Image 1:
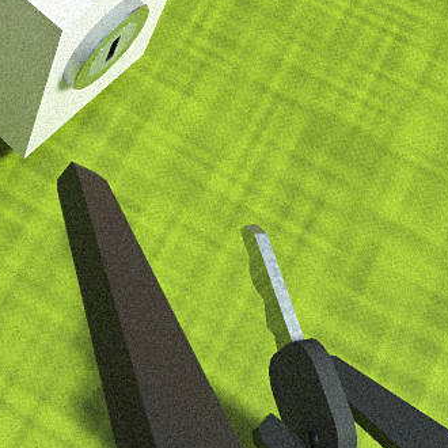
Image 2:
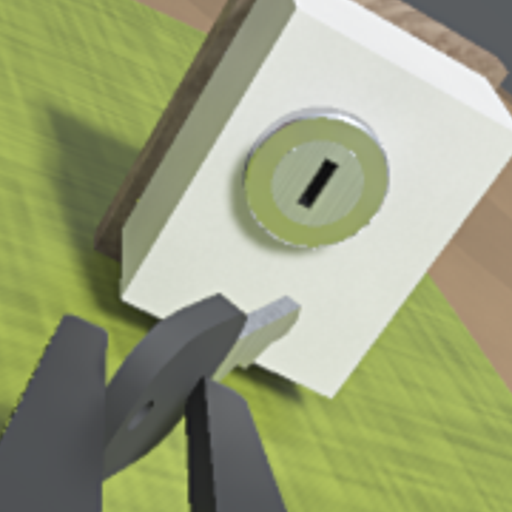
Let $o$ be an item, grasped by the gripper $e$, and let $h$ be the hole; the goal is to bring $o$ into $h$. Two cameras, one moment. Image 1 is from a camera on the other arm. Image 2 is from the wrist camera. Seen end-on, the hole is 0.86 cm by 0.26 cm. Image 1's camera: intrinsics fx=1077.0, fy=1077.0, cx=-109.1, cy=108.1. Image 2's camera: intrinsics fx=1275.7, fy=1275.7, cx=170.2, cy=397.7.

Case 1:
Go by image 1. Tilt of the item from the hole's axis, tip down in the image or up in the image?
Up

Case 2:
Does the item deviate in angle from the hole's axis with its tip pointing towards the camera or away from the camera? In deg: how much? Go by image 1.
Away, 17 deg

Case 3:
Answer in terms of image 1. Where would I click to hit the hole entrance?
(112, 49)

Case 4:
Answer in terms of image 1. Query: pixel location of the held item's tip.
(248, 226)

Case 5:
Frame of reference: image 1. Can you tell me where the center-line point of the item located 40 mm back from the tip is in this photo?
(321, 436)

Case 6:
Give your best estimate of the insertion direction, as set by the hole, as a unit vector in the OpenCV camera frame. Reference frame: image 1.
[-0.68, -0.65, 0.33]

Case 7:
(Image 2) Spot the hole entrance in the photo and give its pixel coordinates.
(317, 184)

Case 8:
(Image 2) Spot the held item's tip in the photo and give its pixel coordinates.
(285, 321)

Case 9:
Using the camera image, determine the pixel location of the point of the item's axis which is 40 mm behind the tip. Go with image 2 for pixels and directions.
(132, 402)

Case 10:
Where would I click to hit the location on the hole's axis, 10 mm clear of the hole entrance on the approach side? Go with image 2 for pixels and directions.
(325, 211)

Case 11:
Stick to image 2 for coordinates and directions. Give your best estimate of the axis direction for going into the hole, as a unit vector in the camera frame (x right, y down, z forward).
[-0.02, -0.55, 0.84]

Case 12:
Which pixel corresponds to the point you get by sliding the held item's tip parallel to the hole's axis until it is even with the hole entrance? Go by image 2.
(259, 181)

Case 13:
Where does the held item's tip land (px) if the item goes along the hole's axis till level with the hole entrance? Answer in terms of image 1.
(82, 82)

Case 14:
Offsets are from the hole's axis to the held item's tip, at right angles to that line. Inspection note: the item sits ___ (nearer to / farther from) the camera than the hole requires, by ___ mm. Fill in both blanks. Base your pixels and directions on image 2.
Nearer to, 2.9 mm
